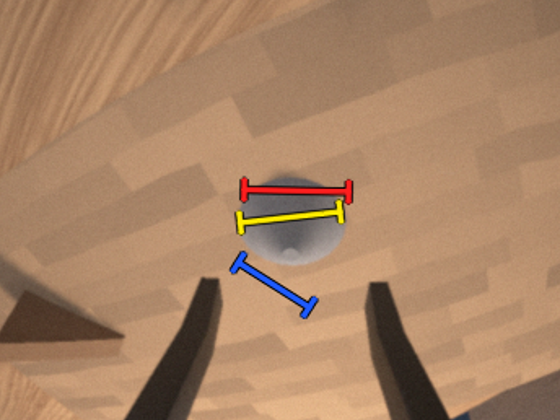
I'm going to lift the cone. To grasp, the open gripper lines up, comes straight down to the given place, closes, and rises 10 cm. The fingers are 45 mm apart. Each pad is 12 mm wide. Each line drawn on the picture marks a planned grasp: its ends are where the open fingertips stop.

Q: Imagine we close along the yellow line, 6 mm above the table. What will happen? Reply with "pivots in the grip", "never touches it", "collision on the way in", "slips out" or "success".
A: slips out
